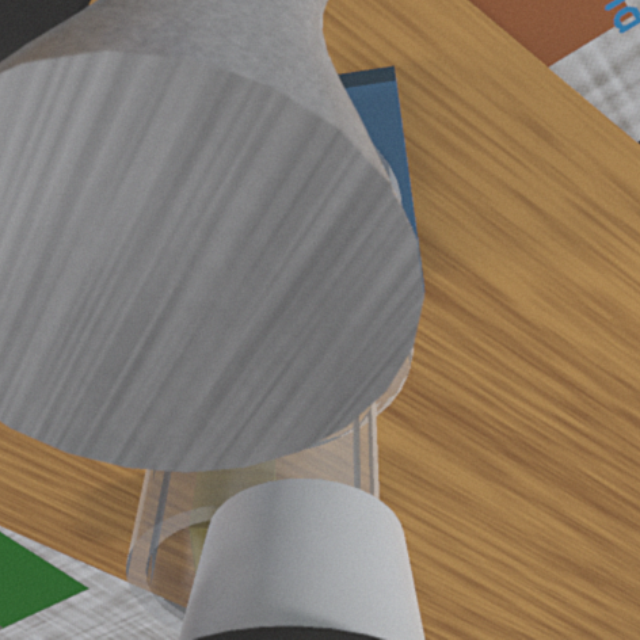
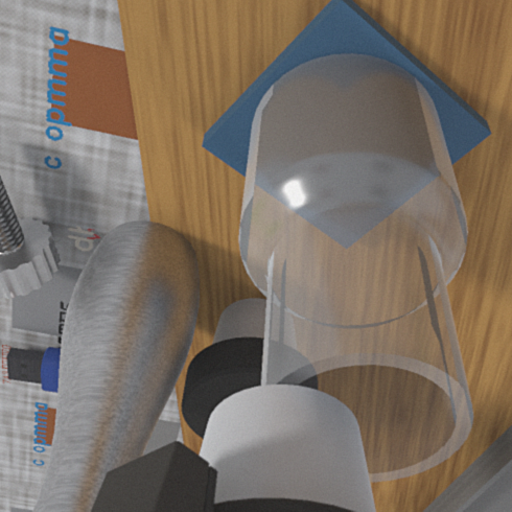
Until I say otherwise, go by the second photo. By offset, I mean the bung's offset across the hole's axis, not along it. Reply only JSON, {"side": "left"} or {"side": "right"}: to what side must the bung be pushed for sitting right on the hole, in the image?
{"side": "right"}
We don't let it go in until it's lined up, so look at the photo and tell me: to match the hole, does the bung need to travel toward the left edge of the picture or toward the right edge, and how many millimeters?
Toward the right edge, 13.2 mm
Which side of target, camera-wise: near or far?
Far.
